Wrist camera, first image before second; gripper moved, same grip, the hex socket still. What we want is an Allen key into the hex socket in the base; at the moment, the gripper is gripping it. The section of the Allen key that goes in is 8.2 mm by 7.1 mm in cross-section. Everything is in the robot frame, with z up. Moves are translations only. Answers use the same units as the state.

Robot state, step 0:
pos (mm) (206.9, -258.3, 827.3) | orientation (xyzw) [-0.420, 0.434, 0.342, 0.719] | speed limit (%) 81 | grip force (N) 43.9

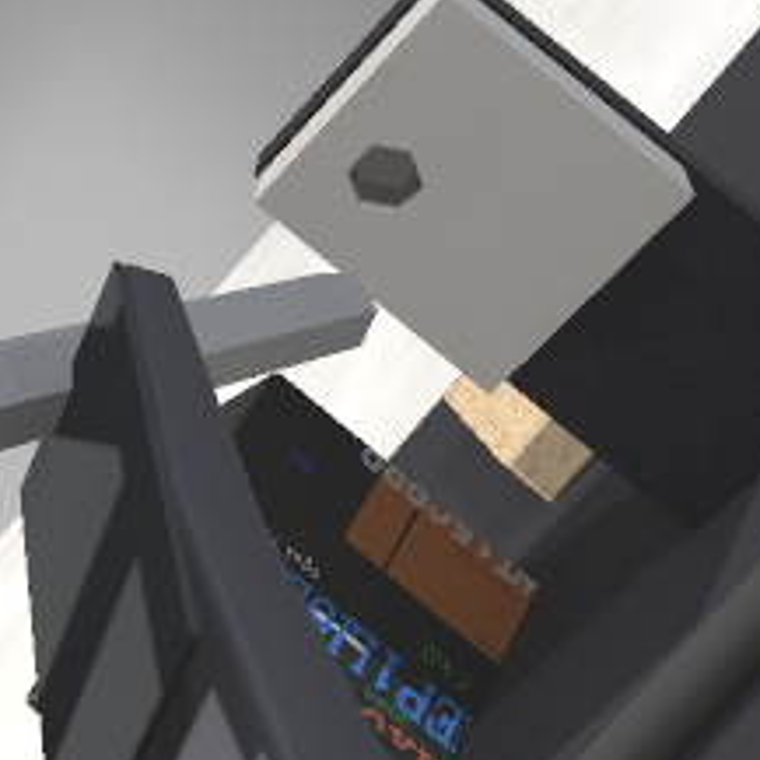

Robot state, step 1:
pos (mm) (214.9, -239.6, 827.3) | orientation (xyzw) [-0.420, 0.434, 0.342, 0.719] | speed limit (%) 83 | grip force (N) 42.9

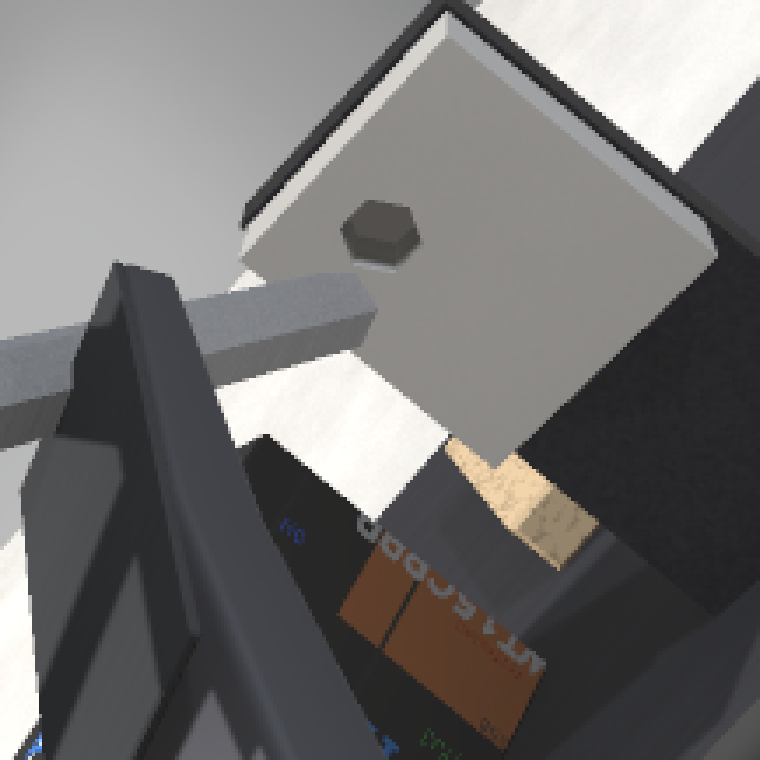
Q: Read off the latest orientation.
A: [-0.420, 0.434, 0.342, 0.719]

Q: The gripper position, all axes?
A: (214.9, -239.6, 827.3)

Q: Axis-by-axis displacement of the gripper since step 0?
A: (8.0, 18.7, 0.0)
